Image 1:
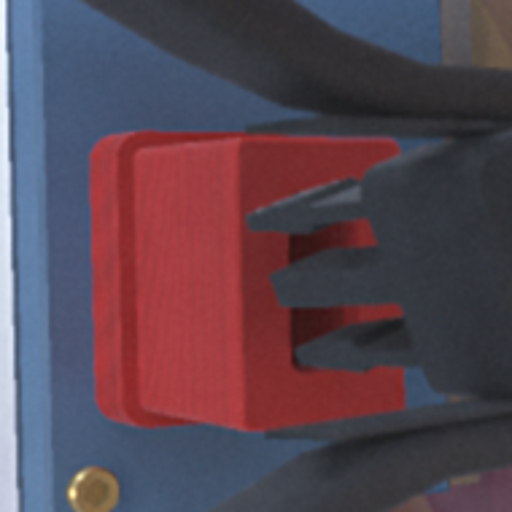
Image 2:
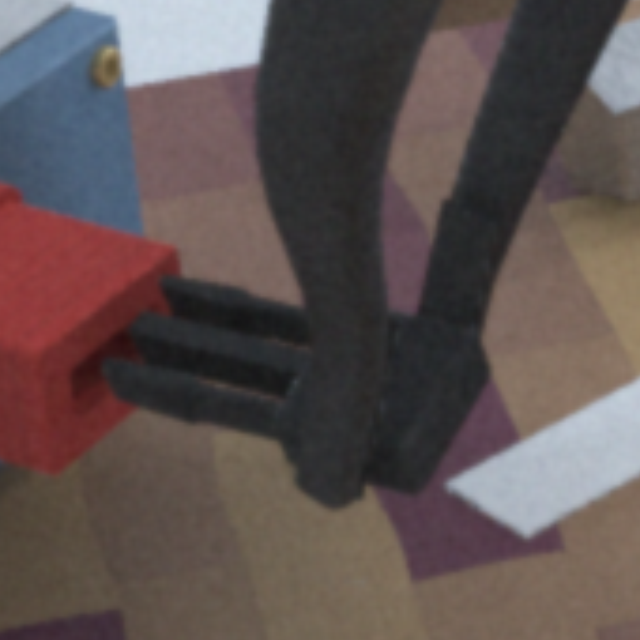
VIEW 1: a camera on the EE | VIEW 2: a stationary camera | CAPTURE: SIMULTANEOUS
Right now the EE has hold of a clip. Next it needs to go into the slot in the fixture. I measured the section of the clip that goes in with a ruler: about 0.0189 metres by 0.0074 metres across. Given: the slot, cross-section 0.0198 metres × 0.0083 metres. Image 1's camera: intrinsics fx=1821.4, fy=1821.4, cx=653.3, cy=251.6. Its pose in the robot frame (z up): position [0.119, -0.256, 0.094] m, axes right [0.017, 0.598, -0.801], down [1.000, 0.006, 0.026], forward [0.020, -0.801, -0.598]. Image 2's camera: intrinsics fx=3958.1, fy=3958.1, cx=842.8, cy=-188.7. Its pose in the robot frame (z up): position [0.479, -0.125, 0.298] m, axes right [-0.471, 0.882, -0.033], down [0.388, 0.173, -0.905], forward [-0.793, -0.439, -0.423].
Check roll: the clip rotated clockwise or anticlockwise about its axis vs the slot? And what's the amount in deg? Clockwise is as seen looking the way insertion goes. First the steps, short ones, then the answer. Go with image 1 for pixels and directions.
Across its leading end, its midline runs from (274, 203) to (329, 351)
Matched to the slot, that would run from (298, 198) to (305, 358)
So it's rolled about 20° anticlockwise
Answer: 20° anticlockwise
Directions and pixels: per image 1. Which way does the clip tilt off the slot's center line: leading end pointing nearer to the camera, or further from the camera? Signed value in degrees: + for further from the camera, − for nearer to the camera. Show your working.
If it were straight, the clip would be seen about 26° from end-on
It's seen about 25° from end-on
Its tail end leans 26 - 25 = 1° nearer to the camera, so its leading end points further from the camera
Answer: 1
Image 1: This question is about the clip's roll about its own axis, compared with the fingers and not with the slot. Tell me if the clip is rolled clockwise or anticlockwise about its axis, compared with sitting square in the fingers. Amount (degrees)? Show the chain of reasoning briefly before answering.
Across its leading end, its midline runs from (274, 203) to (329, 351)
Square in the fingers, that would run from (297, 198) to (306, 358)
So it's rolled about 19° anticlockwise
Answer: 19° anticlockwise
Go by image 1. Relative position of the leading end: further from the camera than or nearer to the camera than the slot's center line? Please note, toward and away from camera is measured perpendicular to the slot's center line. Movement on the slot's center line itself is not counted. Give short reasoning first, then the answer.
Image 1: leading end at (302, 278), slot at (323, 281)
Image 2: leading end at (140, 336), slot at (117, 360)
Let g be the gap along the axis, d the offset away from image 1's camera, and s the offset downward in image 1
s ≈ -0.3 mm
In image 1 it looks -2.3 mm out along the axis: 0.45 g + 0.9 d = -2.3
In image 2 it looks 2.0 mm out along the axis: 0.83 g + 0.33 d - 0.46 s = 2.0
Solving: g = 4.1 mm, d = -4.6 mm
Answer: nearer
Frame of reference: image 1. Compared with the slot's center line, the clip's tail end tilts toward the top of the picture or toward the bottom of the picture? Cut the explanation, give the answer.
up
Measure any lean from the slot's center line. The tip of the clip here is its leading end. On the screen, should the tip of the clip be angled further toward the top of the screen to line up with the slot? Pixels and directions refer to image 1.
Yes
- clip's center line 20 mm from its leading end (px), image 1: (391, 273)
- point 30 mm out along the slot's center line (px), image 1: (464, 287)
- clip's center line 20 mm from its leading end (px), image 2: (264, 367)
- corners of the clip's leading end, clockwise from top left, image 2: (164, 272), (179, 306), (117, 401), (100, 367)
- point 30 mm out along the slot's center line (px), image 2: (297, 412)
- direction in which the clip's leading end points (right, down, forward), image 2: [-0.90, -0.15, 0.41]
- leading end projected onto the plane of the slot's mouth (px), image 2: (116, 329)
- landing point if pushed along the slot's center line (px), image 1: (285, 277)
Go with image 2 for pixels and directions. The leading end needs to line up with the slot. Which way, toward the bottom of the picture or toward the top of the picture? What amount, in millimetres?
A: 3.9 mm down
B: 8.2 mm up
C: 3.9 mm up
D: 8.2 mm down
A
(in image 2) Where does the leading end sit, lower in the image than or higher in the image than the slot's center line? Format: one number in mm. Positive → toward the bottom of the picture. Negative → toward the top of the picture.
-3.9
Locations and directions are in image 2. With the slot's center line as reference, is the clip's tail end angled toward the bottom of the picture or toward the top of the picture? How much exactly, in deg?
2° up
